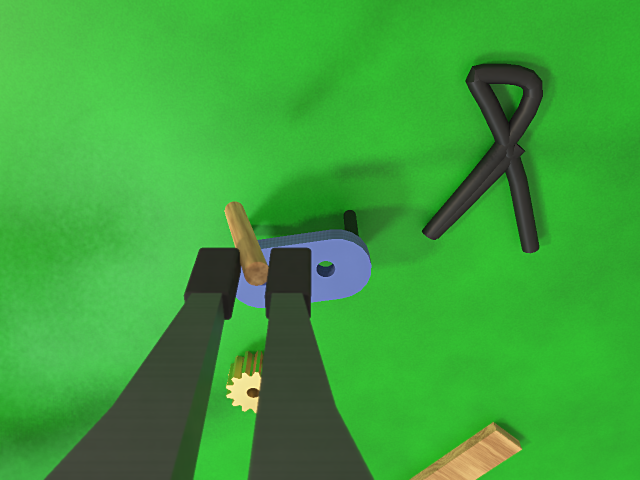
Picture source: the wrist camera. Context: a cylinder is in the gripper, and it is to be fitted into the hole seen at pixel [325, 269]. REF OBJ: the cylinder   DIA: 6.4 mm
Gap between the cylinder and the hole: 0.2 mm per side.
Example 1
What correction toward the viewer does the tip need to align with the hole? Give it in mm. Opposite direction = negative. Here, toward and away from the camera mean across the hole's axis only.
-23
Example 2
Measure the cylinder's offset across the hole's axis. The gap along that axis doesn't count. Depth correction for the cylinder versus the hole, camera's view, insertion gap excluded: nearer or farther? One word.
farther
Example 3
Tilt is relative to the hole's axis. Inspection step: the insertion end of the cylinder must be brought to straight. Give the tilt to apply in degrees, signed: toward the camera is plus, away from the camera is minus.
11°
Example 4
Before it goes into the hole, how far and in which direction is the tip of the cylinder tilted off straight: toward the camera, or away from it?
11° away from the camera
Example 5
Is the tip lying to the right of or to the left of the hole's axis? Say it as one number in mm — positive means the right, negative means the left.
-33
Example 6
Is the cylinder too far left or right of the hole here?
left
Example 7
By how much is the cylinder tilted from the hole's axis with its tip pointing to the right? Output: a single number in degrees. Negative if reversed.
-12
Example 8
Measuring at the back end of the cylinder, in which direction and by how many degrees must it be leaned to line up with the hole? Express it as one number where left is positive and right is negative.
+12°
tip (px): (234, 210)
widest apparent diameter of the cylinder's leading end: 19 px
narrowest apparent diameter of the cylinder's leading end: 18 px
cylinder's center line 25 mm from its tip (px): (243, 235)
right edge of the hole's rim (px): (335, 270)
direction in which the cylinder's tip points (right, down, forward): [-0.23, -0.33, 0.91]
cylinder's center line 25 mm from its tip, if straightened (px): (223, 249)
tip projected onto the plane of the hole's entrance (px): (236, 202)
